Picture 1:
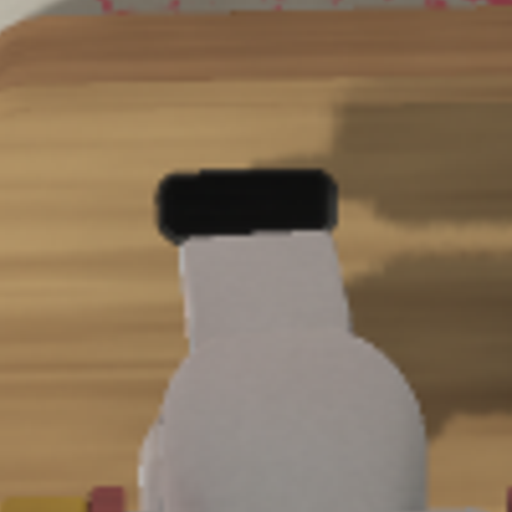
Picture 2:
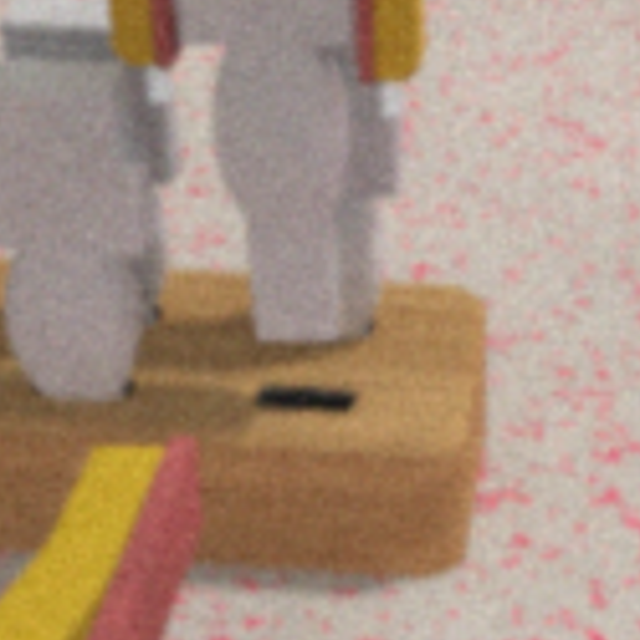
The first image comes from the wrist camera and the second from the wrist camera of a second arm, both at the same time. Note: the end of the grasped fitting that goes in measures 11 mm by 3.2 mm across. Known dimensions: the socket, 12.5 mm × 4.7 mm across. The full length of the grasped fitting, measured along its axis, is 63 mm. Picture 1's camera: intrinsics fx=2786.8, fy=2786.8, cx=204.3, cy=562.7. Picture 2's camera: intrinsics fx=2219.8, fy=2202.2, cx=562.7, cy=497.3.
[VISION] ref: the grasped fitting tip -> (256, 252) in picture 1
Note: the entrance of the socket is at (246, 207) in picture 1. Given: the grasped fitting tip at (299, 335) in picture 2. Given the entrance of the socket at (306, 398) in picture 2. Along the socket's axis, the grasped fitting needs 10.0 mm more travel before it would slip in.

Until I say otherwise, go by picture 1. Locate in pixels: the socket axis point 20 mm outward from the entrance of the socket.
(251, 297)

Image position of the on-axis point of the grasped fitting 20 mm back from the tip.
(280, 396)

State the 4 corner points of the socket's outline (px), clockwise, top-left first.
(161, 178), (331, 174), (331, 235), (163, 239)

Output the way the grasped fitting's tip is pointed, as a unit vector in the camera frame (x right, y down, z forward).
[-0.06, -0.56, 0.83]

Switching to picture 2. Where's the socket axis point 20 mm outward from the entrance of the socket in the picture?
(299, 272)

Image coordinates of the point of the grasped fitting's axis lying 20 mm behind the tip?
(286, 192)

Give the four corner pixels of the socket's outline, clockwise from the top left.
(262, 386), (355, 391), (350, 412), (256, 406)

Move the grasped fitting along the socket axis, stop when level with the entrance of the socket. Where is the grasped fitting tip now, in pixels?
(302, 397)

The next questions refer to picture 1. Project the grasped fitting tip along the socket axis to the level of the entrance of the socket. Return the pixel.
(254, 209)

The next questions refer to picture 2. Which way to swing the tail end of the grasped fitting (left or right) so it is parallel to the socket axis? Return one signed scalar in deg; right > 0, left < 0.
1.7

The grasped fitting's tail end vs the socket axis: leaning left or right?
left

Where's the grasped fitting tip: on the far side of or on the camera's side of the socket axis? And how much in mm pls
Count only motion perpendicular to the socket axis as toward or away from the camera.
0 mm

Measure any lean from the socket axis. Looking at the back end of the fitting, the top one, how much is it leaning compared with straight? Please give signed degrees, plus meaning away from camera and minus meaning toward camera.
+9.8°

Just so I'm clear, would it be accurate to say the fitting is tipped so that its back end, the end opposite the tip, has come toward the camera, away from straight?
No

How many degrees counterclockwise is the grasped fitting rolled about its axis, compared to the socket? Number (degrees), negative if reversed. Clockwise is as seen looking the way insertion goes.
1.3
